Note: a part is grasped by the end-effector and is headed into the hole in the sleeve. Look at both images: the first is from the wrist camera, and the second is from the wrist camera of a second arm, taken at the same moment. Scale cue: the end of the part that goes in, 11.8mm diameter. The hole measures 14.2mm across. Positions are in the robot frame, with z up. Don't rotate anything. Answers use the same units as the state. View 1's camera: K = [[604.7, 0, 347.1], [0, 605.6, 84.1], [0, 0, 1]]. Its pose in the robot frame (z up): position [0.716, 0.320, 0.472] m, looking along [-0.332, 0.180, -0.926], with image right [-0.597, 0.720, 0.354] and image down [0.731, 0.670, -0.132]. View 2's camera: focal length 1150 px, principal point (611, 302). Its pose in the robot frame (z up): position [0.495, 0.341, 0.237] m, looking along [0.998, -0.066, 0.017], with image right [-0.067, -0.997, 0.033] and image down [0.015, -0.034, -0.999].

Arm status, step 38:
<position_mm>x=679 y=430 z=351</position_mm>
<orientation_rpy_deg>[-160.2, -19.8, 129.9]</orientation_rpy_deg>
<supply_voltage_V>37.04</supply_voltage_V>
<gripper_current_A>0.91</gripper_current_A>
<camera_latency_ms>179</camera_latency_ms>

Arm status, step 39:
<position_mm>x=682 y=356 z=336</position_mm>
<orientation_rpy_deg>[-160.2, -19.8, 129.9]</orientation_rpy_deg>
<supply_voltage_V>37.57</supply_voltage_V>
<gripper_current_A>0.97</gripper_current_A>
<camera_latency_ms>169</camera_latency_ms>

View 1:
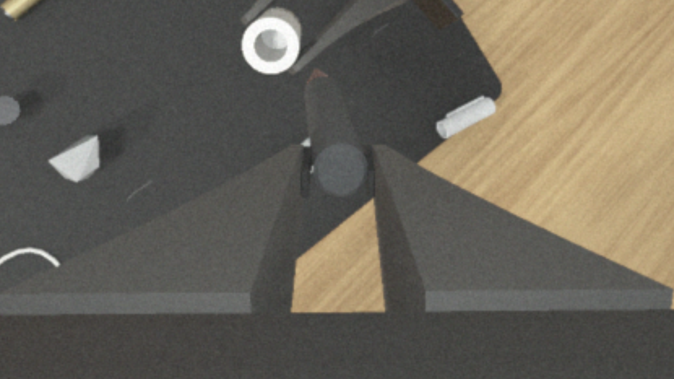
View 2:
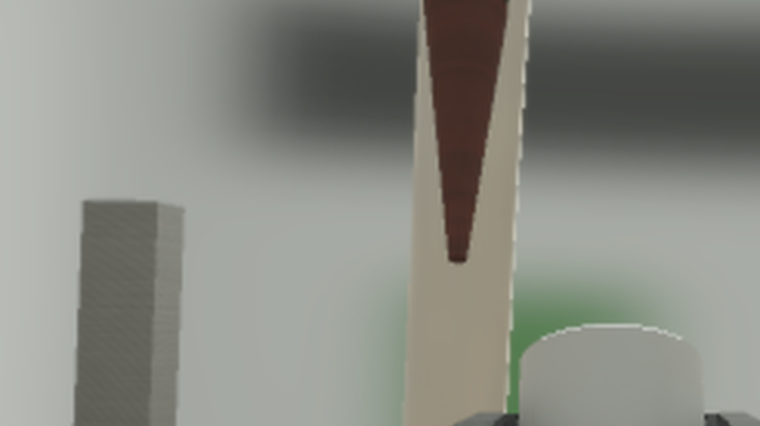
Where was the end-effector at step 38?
x=679 y=430 z=351
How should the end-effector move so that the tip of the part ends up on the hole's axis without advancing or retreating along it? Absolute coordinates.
x=688 y=336 z=333
